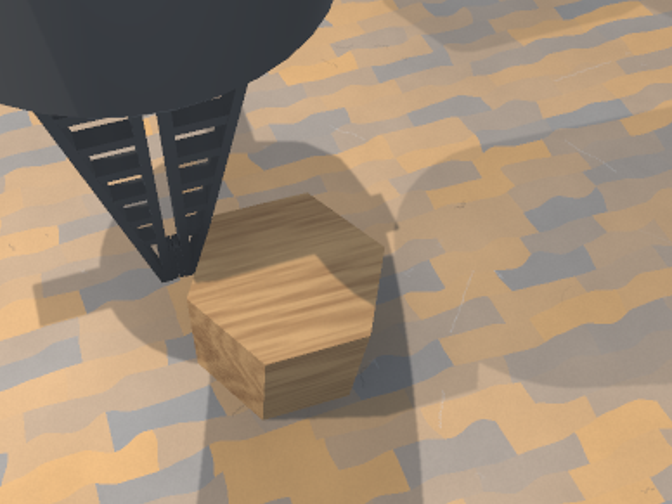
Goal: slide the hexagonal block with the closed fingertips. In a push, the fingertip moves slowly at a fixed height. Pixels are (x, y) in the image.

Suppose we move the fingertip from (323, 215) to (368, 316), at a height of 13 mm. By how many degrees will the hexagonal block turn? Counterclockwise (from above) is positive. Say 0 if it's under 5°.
-38
